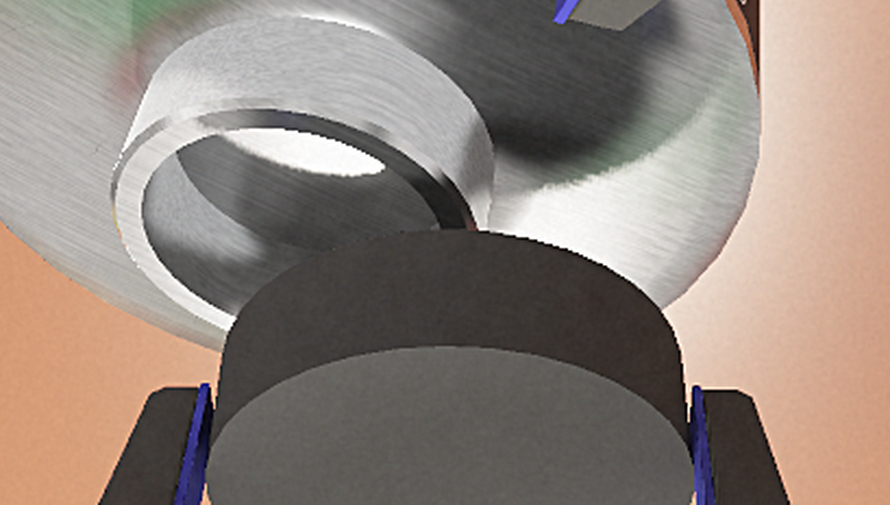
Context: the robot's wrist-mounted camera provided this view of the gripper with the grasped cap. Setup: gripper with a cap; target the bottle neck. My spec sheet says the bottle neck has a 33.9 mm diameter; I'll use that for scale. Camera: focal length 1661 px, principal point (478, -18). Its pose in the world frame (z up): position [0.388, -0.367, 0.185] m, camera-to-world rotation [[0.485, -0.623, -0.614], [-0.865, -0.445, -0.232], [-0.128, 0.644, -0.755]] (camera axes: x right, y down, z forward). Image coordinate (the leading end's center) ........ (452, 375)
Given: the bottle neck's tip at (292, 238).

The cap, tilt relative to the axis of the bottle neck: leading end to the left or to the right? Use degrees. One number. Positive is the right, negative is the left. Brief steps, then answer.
Leading end at (452, 375)
10 mm back along its center line: (450, 477)
If it were straight, that would be at (435, 474)
The difference has a component of 15.6 px to the right
At about 12.02 px/mm, that's 15.6 / 12.02 = 1.3 mm
Its rear end leans asin(1.3 / 10) = 7° that way, so its leading end points to the left
Final answer: -7
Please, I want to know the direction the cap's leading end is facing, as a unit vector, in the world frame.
[-0.04, 0.12, -0.99]
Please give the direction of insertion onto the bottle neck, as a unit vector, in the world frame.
[0.00, 0.00, -1.00]
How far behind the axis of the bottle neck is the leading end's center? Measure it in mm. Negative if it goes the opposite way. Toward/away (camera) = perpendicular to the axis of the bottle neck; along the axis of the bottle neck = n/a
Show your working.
Leading end at (452, 375), bottle neck at (292, 238)
Gap along the axis ≈ 8.1 mm
Pushed straight on, it lands at (464, 303)
Its miss has a component of 26.1 px away from the viewer
Scale that way ≈ 7.02 px/mm
Offset = 26.1 / 7.02 = 3.7 mm
Final answer: 3.7
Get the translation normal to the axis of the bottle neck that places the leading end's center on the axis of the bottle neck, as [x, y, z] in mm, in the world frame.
[-1.8, 16.7, 0.0]
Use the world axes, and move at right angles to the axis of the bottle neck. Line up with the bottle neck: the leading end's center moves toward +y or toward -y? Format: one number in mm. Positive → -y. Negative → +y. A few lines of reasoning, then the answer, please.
Move to the right ≈ -16.4 mm, along [0.32, -0.95, 0.00]
Move away from the viewer ≈ -3.7 mm, along [-0.95, -0.32, 0.00]
y: -16.4 × -0.95 + -3.7 × -0.32 = 16.8 mm
Final answer: -16.8
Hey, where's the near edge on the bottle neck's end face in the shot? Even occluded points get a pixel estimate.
(313, 115)
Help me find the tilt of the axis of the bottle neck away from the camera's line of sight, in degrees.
51°
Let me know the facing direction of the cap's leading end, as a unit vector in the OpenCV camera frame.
[0.00, -0.66, 0.75]
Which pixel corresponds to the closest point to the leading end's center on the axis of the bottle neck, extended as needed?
(272, 309)
